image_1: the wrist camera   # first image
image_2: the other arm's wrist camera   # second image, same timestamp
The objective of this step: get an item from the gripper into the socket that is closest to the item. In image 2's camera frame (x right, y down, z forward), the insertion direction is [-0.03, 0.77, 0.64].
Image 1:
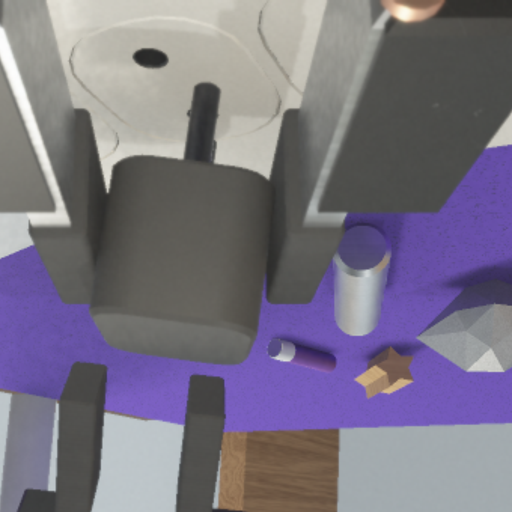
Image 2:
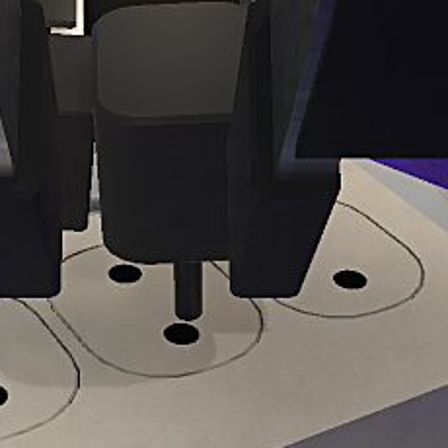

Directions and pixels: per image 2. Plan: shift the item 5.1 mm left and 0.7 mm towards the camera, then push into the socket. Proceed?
Not yet. Tilt the item's rear end 4° right and 3° away from the camera, pivoting on its tip. Turn it 27° counterclockwise, as seen from its rear end. Then make that move, and slide it straight in.
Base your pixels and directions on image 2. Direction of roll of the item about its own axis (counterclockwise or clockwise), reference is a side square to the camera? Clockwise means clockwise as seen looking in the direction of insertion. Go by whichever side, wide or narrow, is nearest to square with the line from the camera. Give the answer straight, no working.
Counterclockwise
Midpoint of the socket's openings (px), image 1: (178, 88)
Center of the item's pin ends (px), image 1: (206, 115)
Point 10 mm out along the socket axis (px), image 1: (174, 142)
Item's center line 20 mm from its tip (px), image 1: (190, 227)
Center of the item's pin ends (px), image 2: (184, 278)
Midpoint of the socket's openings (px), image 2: (152, 302)
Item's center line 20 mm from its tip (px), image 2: (182, 173)
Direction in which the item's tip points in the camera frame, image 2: [0.04, 0.74, 0.67]
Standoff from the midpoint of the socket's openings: 4.8 mm
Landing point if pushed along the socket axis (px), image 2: (183, 302)
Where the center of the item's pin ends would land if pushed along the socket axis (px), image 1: (208, 89)
